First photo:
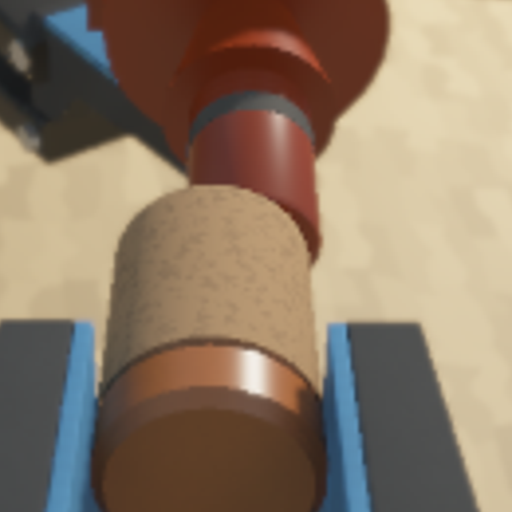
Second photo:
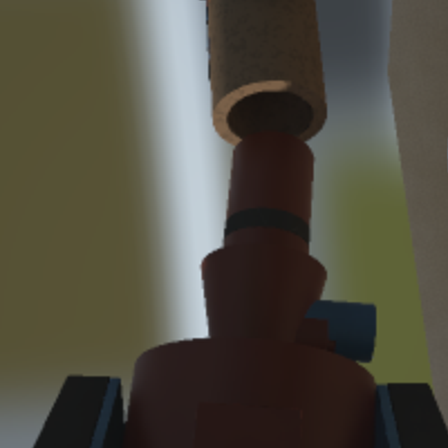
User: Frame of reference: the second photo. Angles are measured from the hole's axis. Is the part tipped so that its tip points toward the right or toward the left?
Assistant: Its tip points toward the right.
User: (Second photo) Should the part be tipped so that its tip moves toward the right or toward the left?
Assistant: Its tip should move toward the left.
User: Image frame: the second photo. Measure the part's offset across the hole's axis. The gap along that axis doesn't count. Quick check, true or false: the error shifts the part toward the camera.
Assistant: False
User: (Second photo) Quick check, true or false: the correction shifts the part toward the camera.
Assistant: True
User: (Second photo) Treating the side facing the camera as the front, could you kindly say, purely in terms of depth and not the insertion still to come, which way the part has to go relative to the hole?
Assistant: Toward the front
